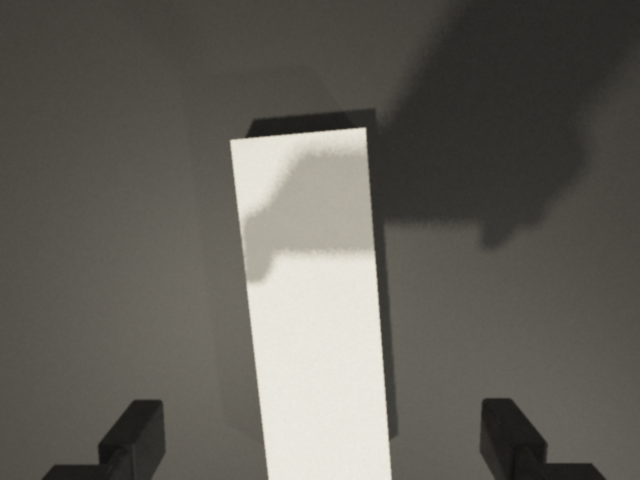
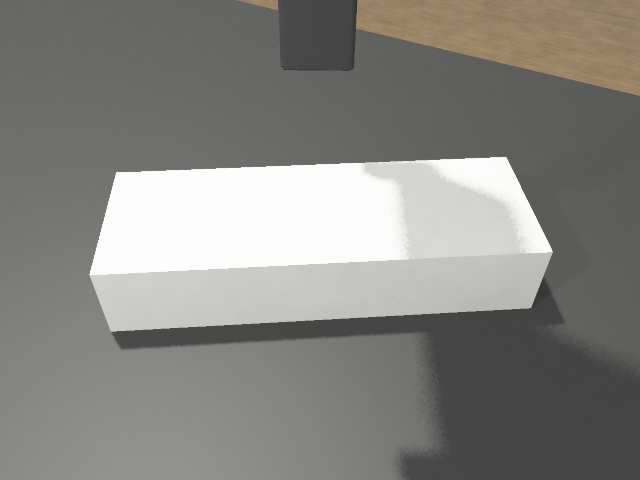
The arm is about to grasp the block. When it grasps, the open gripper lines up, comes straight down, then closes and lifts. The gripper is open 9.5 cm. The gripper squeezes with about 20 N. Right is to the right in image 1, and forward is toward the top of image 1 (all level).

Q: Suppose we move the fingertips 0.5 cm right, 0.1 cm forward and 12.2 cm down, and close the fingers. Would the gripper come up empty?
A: No.

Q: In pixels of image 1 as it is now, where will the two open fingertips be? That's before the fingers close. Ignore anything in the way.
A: (244, 307) and (419, 306)

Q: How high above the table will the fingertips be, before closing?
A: 1.2 cm
